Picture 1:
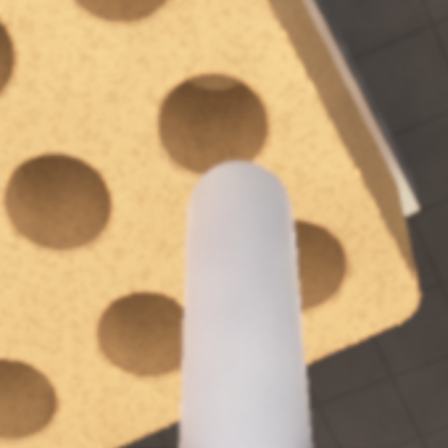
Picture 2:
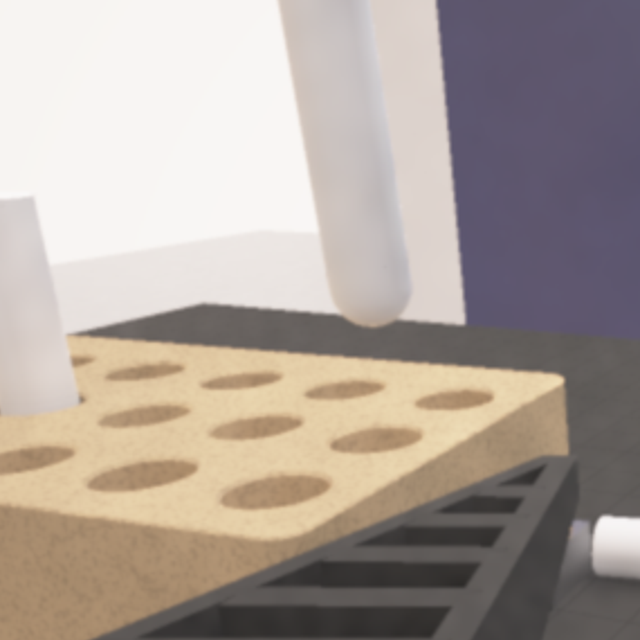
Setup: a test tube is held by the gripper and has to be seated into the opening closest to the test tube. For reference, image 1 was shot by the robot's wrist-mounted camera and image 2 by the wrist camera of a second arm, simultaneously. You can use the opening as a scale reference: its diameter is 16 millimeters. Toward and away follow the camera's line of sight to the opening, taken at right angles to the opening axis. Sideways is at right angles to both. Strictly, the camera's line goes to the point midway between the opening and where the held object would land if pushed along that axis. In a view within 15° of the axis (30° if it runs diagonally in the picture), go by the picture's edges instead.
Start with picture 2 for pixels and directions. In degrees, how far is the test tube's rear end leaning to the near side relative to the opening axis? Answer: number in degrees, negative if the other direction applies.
2
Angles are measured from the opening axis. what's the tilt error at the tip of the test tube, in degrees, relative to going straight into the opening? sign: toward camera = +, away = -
-2°
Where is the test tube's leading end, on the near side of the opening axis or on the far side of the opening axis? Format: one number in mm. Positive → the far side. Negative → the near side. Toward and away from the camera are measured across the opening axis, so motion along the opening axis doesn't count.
-3.0
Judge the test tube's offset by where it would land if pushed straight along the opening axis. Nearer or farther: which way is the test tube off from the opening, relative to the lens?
Nearer
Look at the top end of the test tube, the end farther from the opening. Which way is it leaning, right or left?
Left
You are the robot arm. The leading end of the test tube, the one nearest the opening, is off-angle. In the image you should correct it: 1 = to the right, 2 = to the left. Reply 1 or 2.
2
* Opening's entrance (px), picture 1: (212, 127)
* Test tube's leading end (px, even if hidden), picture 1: (239, 188)
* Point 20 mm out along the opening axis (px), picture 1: (211, 190)
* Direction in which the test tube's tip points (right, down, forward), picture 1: [-0.03, -0.62, 0.78]
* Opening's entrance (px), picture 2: (376, 437)
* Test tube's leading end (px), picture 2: (376, 324)
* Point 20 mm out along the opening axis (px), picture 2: (362, 329)
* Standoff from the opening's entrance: 21.3 mm
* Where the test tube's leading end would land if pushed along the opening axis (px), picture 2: (391, 441)
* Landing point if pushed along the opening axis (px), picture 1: (238, 121)
